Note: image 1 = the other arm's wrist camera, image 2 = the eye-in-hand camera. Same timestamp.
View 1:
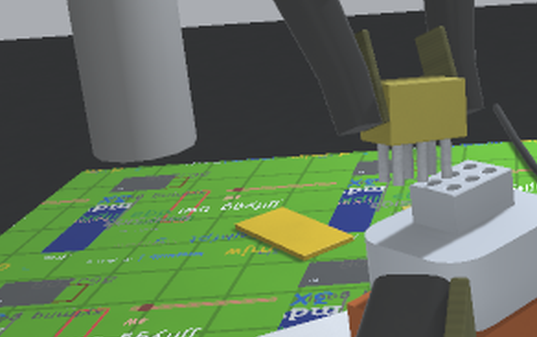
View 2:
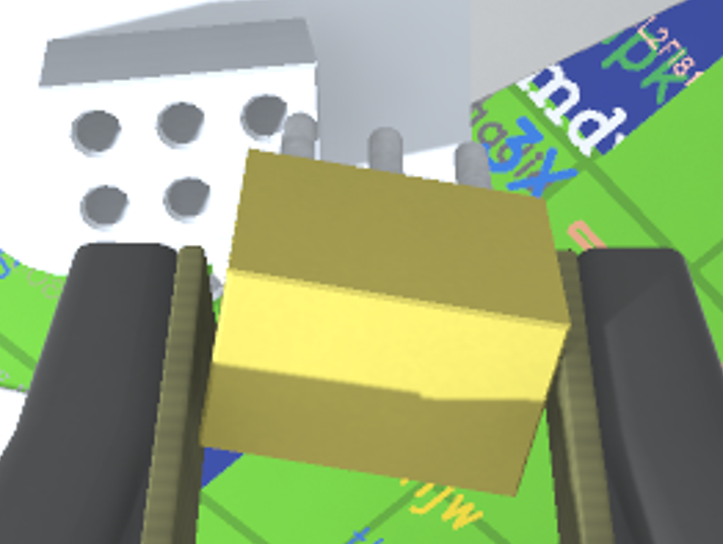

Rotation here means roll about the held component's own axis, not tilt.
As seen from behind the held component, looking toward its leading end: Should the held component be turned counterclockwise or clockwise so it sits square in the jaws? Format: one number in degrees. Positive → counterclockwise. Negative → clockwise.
11
